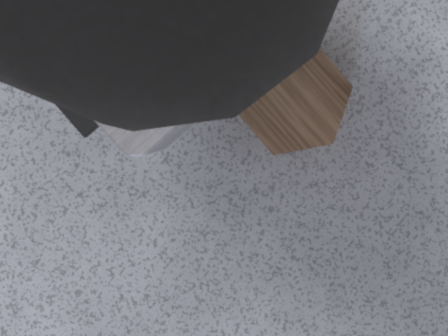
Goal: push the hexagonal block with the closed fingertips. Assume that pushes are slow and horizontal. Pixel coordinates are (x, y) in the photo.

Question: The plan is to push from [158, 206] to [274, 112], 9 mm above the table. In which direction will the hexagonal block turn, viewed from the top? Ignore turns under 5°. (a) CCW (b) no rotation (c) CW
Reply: b
